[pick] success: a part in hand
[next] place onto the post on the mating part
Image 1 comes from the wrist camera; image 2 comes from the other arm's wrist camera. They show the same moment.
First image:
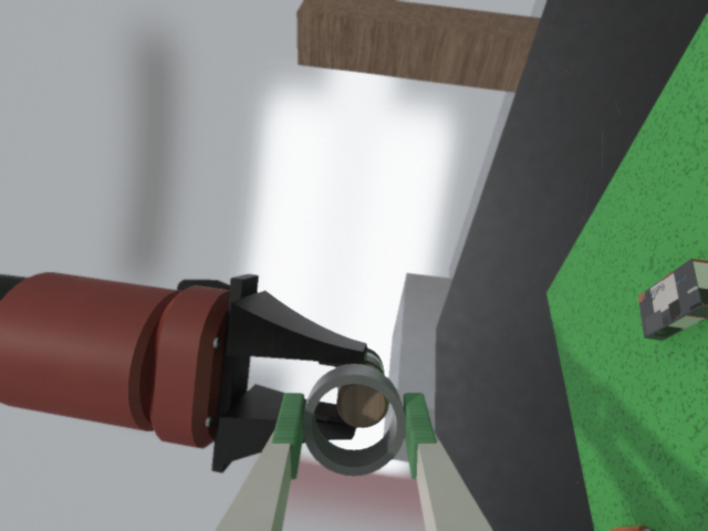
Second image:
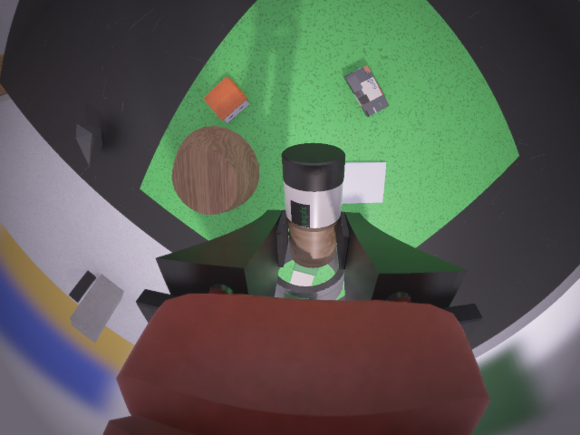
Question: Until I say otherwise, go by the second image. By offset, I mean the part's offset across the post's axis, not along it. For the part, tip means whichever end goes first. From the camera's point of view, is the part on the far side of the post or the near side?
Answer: The near side
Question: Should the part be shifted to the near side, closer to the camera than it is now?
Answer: No
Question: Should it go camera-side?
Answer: No.
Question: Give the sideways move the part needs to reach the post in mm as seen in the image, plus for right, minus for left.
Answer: +3.1 mm
